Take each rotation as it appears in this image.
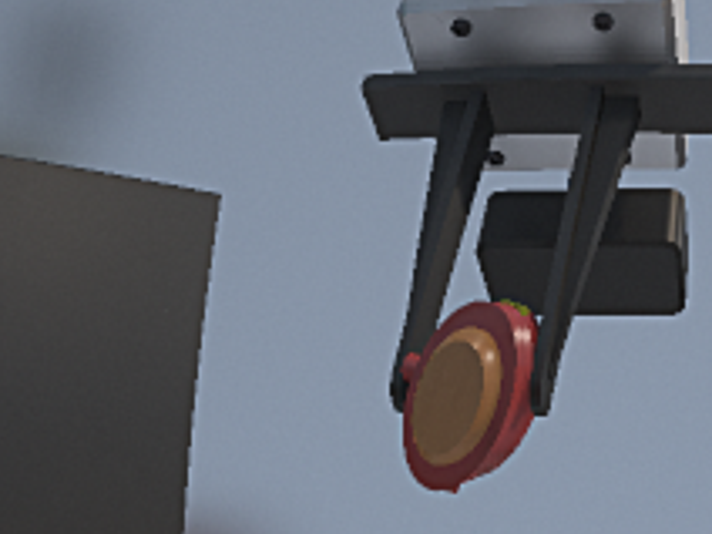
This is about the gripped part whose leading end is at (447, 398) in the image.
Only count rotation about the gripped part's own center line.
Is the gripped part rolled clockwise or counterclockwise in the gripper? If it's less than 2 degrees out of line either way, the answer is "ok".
Clockwise
